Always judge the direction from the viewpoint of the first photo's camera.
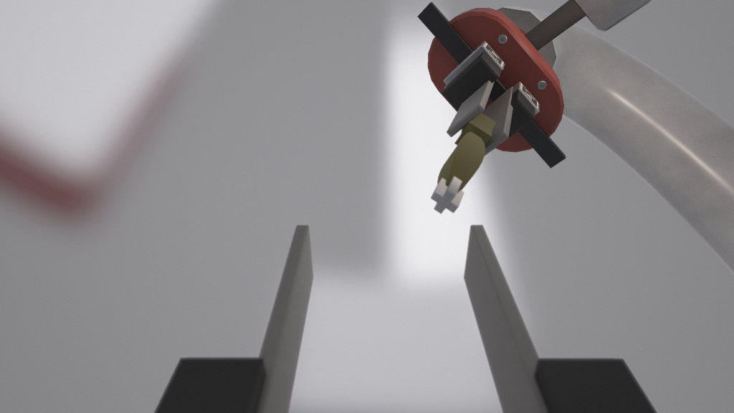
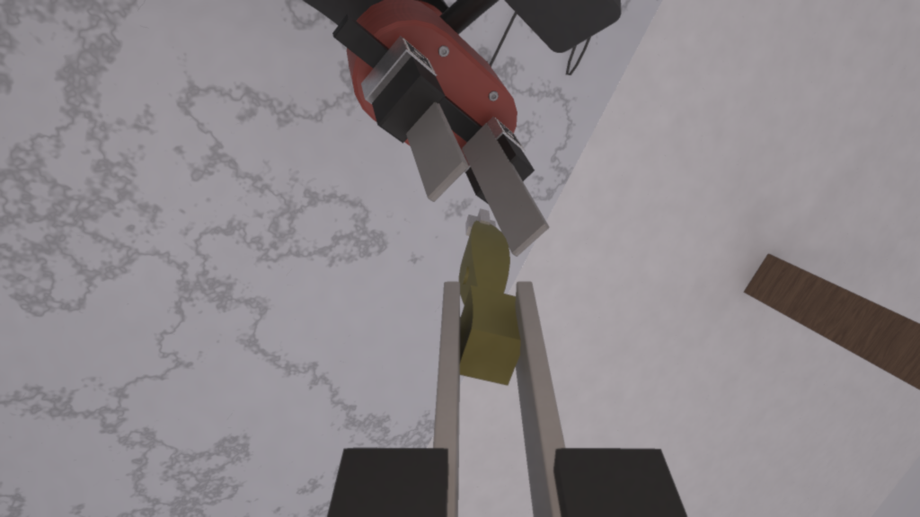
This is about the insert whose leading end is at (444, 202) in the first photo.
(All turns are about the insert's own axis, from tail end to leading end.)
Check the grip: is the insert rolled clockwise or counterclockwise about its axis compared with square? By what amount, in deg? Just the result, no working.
counterclockwise, 16°
